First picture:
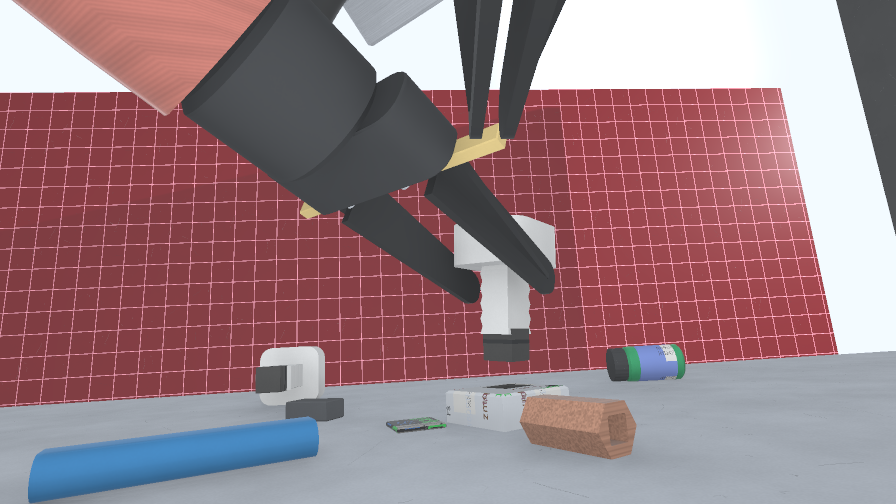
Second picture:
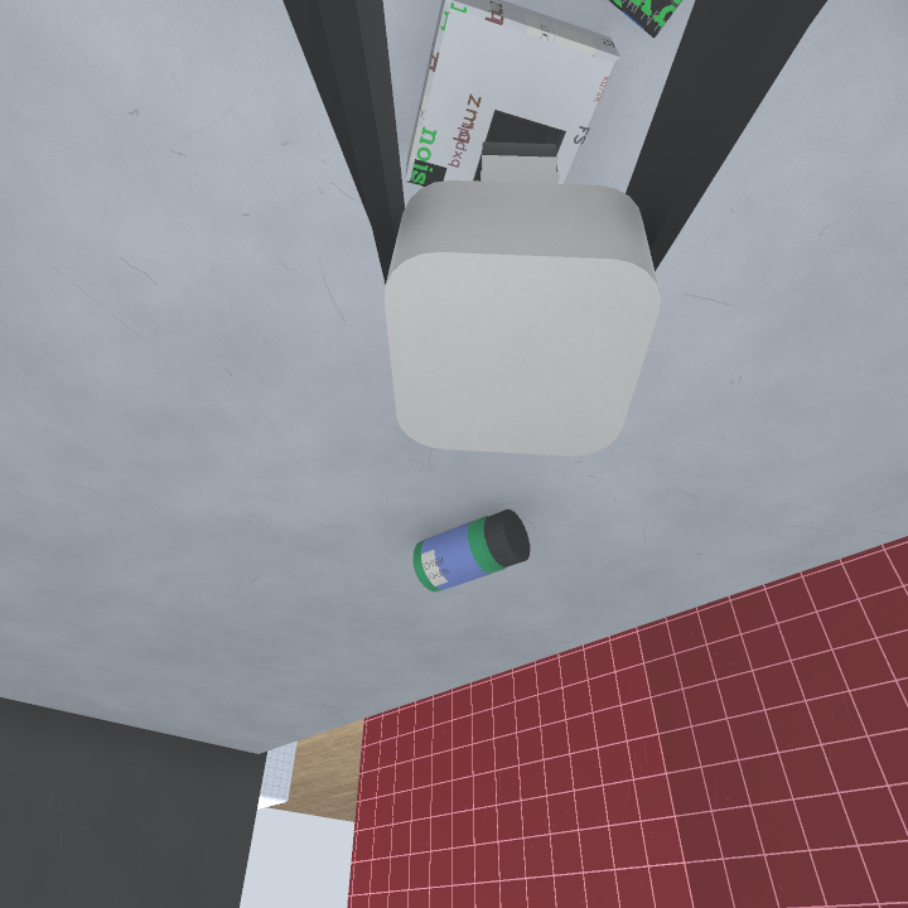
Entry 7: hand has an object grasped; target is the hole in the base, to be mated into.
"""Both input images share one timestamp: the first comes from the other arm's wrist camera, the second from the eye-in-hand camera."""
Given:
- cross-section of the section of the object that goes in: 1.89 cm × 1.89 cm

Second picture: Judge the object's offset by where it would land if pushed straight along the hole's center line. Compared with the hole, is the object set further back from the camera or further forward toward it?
Further forward
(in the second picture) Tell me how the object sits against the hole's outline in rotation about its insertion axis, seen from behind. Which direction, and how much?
Counterclockwise, 16 degrees
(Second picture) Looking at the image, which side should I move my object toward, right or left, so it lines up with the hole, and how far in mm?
Right, 1 mm
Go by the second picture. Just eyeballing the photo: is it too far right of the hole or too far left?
It's too far left.
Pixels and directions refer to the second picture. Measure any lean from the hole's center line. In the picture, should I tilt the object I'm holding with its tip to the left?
Yes
